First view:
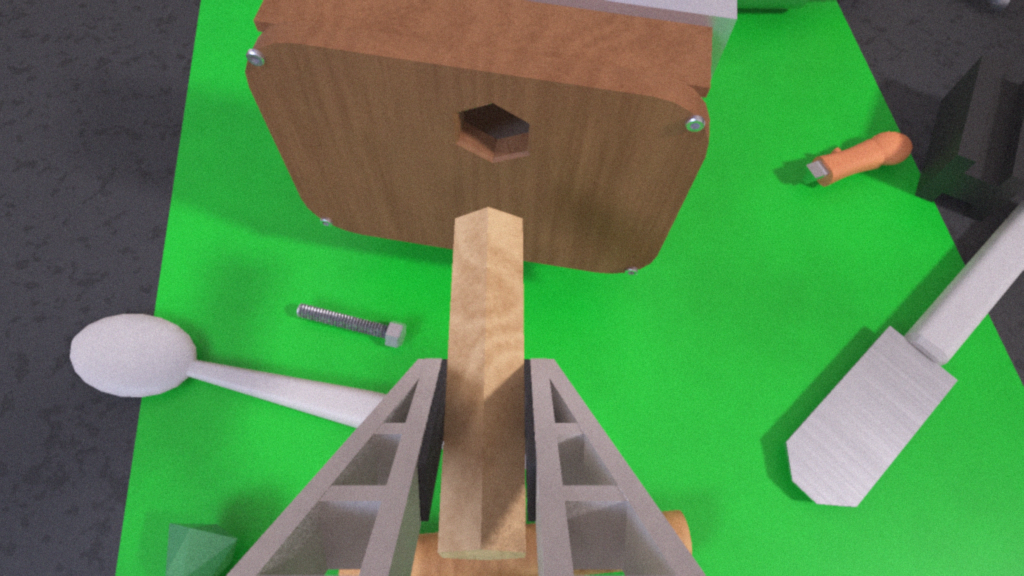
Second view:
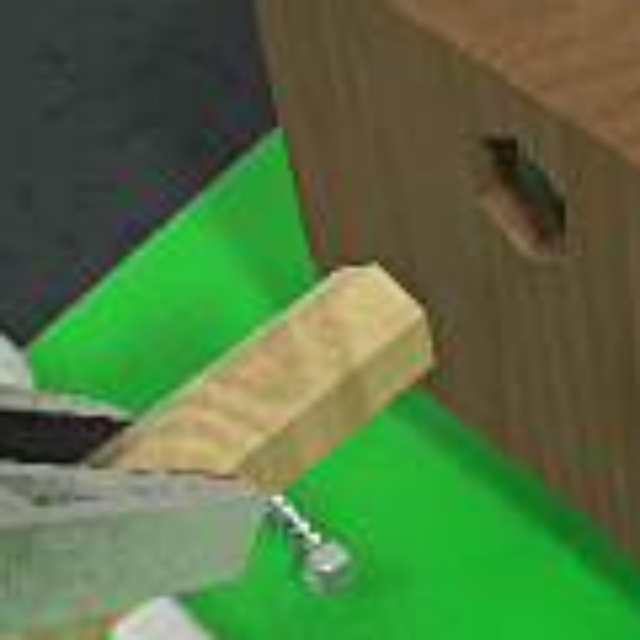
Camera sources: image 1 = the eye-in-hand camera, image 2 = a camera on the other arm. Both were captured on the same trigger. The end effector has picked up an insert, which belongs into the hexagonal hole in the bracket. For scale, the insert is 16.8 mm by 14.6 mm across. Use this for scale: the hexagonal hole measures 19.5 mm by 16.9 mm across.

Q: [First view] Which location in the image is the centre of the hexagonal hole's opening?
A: (492, 134)

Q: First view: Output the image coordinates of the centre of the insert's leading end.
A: (489, 229)

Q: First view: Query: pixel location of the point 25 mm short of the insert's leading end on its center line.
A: (487, 332)

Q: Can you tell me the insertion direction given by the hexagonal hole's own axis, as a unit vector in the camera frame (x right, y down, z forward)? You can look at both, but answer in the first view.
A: [0.16, -0.88, 0.44]

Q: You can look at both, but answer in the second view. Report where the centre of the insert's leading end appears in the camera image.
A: (386, 316)

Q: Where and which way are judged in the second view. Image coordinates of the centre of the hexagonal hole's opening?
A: (519, 199)

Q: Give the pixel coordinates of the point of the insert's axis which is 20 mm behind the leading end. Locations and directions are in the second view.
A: (269, 408)

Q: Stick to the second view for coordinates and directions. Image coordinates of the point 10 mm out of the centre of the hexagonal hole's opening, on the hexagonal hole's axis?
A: (460, 235)

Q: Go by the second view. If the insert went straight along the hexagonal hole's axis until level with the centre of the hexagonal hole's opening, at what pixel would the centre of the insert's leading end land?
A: (540, 220)

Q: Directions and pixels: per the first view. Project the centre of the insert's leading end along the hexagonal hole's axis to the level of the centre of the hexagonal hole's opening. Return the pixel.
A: (508, 140)

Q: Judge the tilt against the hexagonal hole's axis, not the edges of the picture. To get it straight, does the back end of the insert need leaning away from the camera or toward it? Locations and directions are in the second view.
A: Away from the camera

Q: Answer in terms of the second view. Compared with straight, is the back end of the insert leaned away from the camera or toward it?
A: Toward the camera

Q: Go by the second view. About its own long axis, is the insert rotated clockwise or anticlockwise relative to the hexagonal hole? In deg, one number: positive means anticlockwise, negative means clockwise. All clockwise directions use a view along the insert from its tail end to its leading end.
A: 2.0

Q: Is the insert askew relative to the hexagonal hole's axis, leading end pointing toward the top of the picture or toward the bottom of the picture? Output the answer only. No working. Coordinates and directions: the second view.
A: up

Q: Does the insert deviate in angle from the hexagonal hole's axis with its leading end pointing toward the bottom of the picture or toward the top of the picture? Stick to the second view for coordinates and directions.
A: up

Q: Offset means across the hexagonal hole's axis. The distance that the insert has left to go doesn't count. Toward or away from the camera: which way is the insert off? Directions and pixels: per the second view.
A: Toward the camera

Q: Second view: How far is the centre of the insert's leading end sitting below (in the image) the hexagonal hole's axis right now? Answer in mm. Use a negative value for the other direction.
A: 4

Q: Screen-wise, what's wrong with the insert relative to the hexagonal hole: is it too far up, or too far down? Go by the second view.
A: It's too far down on the screen.

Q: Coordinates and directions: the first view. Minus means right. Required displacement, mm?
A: 4 mm

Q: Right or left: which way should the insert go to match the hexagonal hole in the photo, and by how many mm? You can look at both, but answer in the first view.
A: Left, 4 mm

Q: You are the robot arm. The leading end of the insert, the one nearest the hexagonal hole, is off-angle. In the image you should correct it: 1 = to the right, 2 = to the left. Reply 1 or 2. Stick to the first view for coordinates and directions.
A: 1
